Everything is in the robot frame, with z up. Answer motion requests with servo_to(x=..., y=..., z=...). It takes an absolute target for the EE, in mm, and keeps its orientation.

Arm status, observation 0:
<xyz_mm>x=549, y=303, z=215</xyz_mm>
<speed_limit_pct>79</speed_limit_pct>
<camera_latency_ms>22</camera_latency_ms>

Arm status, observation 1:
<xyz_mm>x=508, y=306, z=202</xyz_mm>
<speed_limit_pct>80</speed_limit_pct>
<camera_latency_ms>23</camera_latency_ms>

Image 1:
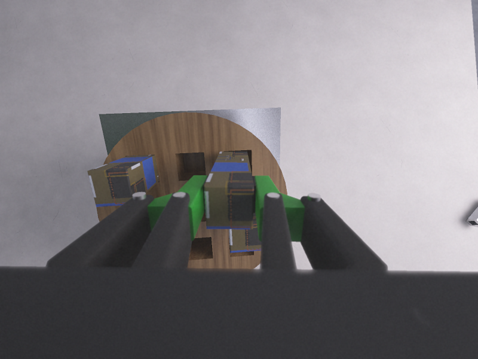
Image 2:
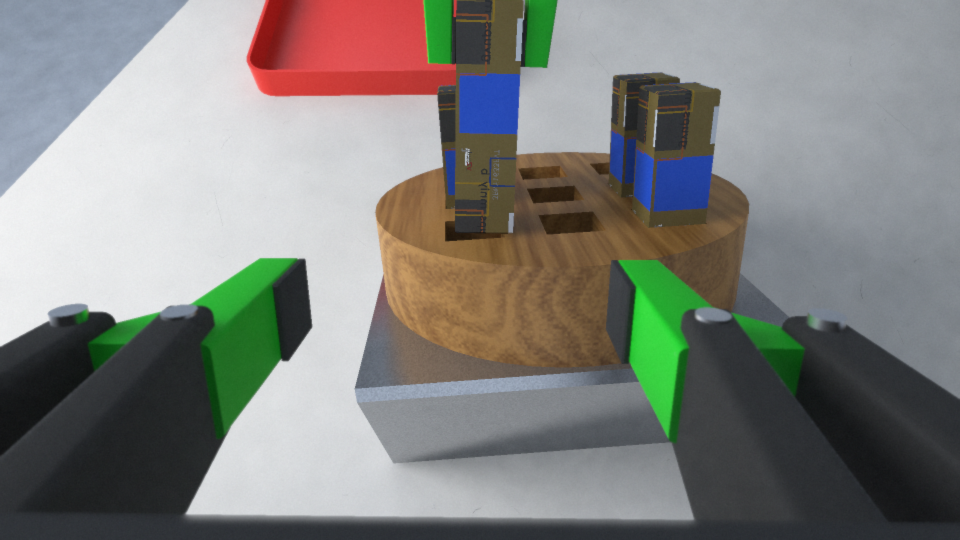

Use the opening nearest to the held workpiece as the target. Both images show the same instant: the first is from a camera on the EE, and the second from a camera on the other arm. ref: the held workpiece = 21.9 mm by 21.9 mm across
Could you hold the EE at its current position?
servo_to(x=508, y=306, z=202)
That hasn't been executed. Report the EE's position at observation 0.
x=549, y=303, z=215
